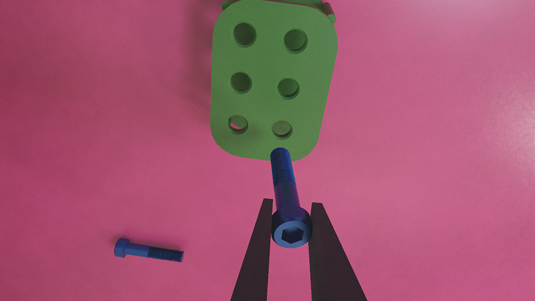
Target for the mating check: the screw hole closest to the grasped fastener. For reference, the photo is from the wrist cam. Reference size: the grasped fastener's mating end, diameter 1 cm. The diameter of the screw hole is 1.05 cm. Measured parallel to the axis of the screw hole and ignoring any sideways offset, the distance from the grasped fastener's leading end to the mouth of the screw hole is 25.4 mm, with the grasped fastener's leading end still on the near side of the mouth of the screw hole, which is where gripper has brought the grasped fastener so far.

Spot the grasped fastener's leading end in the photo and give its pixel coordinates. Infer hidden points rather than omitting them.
(280, 155)
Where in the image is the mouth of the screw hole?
(281, 130)
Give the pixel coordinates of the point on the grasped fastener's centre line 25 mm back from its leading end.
(284, 185)
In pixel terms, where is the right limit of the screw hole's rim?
(290, 130)
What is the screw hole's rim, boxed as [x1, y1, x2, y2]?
[271, 121, 290, 138]
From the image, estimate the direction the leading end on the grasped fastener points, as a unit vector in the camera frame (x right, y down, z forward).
[-0.05, -0.52, 0.86]
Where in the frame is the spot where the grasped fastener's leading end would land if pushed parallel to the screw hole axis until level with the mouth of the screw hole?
(281, 130)
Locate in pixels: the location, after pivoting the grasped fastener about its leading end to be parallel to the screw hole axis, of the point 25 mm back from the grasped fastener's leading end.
(278, 186)
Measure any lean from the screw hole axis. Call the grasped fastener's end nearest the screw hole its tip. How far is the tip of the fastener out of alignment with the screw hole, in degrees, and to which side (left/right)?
6 degrees, left
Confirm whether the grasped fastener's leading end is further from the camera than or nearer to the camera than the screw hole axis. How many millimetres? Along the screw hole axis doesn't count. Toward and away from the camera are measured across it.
0.1 mm nearer
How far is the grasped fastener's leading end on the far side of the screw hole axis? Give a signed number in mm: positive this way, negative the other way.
-0.1
